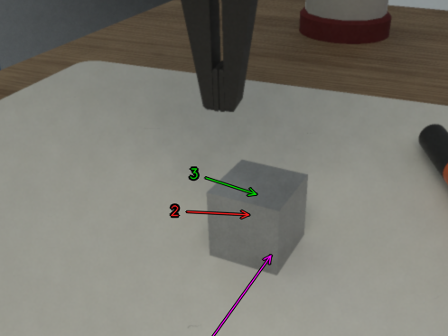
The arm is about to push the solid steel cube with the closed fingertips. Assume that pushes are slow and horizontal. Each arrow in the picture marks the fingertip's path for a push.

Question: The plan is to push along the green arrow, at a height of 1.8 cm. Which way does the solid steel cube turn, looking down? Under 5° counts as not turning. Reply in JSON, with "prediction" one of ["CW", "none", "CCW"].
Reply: {"prediction": "CW"}
